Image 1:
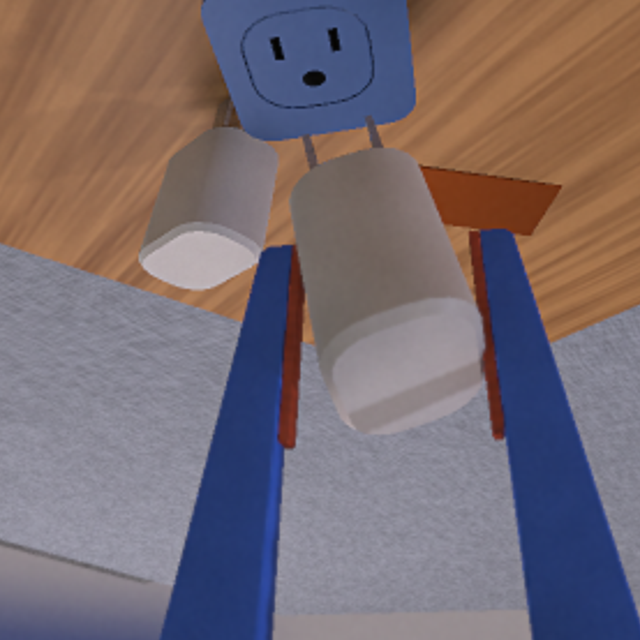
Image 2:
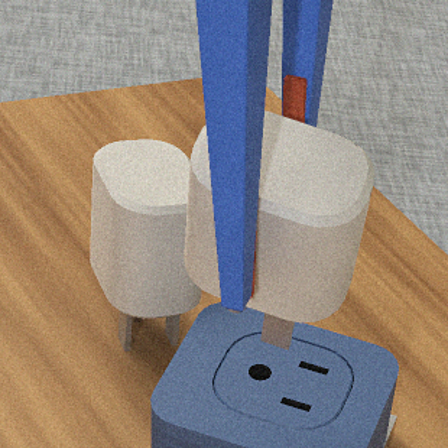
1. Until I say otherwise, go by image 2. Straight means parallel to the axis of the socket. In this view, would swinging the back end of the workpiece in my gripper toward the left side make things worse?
No

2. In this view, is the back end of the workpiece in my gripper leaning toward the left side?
No

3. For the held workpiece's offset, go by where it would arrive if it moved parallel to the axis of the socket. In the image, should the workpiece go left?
No

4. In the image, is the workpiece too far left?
Yes

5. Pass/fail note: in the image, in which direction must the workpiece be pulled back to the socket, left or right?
Right

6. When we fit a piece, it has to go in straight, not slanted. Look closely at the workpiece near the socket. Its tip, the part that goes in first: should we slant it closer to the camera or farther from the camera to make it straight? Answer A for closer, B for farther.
A

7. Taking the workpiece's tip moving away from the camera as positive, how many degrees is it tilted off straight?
10°

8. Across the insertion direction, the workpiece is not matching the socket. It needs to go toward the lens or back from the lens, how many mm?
Back from the lens, 3.8 mm.

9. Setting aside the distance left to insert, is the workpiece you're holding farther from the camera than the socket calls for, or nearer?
Nearer
